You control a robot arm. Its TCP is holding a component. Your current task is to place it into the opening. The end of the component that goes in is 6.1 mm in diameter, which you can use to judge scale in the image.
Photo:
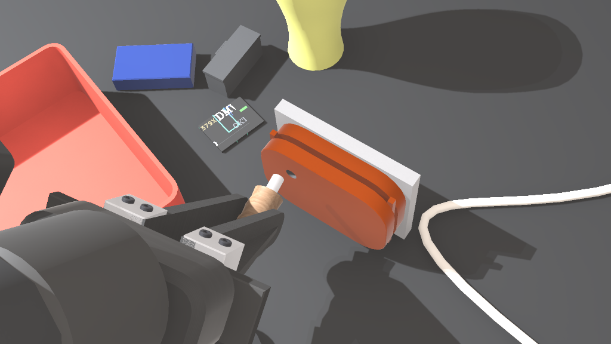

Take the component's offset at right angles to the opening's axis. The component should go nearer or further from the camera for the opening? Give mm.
Further, 11 mm.
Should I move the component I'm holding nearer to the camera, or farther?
I should move it farther.
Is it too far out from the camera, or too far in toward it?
Too far in toward the camera, 11 mm.
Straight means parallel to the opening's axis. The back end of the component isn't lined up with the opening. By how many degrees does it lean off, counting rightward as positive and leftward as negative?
+8°
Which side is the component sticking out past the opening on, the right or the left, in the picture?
left
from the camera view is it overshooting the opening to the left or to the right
to the left
